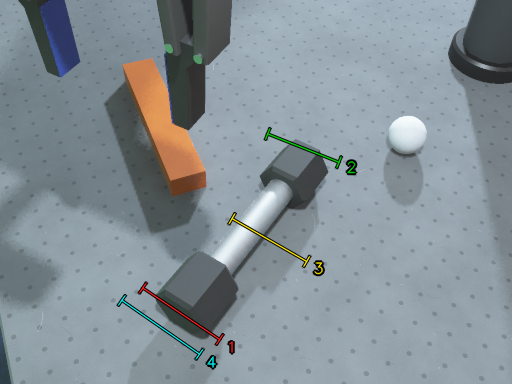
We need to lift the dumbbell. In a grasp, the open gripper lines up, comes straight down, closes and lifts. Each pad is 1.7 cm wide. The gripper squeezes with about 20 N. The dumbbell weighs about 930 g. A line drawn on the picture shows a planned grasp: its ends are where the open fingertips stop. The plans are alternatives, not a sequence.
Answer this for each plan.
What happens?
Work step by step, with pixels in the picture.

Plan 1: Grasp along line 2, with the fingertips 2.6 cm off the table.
Open fingertips: (267, 133) and (338, 162)
Way in: clear.
The fingers overlap it by 1.6 cm from their tips.
They only catch its edge, so the first finger pushes it aside.
Answer: A finger catches its edge, and pushes it aside.

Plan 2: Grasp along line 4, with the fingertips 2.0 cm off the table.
Open fingertips: (121, 300) and (199, 354)
Way in: clear.
Between the pads: nothing. They close 0.6 cm to the side of it.
Answer: The fingers miss it, and close on air.

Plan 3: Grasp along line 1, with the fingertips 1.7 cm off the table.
Open fingertips: (142, 287) and (219, 339)
Way in: clear.
The fingers overlap it by 2.5 cm from their tips.
Width at the pads: 4.8 cm
Once gripped, the pads press on it head-on.
Weight: about 930 g
Center of mass: (249, 228), 9.2 cm horizontally from the middle of where it's gripped
That's more twist than the pads can resist.
Answer: It swings in the fingers, since they grip too far from its center of mass.
